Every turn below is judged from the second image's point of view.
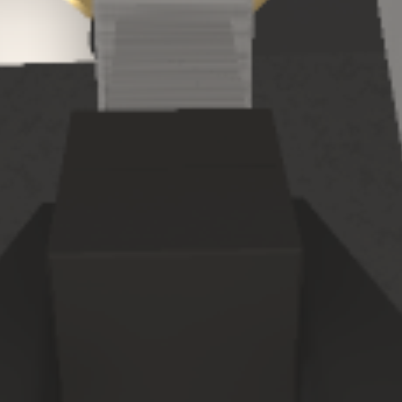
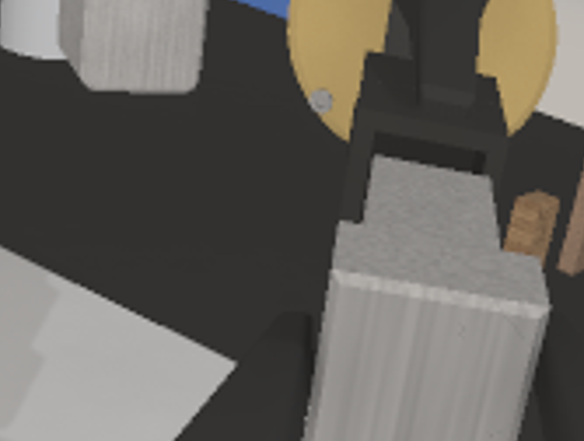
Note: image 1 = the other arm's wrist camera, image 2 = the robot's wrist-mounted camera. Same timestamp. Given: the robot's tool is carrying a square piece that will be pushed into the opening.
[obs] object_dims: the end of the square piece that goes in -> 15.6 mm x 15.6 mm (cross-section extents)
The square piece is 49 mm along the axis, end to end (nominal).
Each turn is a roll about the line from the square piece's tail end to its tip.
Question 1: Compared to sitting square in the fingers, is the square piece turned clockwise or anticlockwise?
Clockwise
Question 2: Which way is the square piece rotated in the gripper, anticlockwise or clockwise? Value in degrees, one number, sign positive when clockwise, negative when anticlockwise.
11
